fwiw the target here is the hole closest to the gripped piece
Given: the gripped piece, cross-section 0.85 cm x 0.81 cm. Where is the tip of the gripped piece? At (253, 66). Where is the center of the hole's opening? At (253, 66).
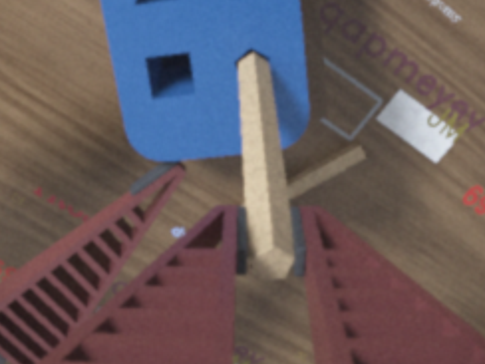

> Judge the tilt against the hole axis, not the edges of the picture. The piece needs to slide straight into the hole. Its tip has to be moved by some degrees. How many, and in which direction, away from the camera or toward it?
7 degrees, away from the camera.
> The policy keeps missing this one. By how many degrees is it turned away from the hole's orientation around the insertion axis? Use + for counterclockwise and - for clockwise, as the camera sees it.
-7°
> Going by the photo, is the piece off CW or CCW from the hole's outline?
It's off 7° CW.
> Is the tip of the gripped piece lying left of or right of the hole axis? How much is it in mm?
0.0 mm
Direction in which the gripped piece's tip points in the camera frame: [0.02, -0.57, 0.82]
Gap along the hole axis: 0.6 mm
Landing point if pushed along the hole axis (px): (253, 66)
